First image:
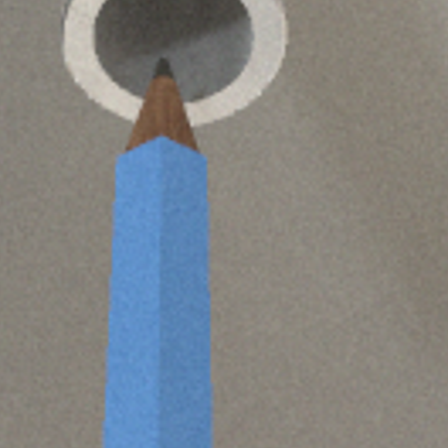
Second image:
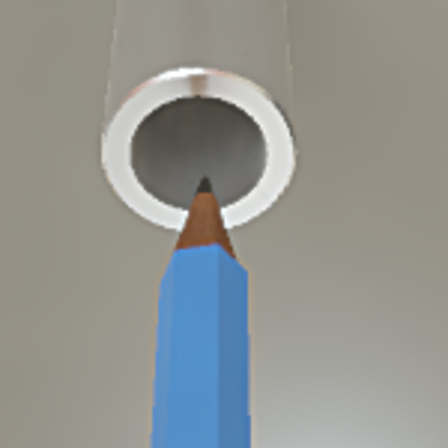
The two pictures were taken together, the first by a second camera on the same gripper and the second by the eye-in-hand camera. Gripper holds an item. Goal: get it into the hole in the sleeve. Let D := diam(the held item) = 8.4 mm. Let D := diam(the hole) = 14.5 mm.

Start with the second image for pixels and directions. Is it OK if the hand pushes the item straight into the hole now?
Yes. It's lined up and straight, so slide it straight in.
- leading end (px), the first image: (163, 61)
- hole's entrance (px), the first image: (173, 37)
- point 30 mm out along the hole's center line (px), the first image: (171, 267)
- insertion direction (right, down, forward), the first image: [0.00, -0.43, 0.90]
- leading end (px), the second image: (205, 179)
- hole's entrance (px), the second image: (198, 154)
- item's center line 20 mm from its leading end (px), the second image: (203, 305)
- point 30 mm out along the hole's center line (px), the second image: (194, 345)
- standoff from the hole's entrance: 3.8 mm
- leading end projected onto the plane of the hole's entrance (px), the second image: (205, 158)
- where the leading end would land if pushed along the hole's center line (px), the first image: (163, 35)
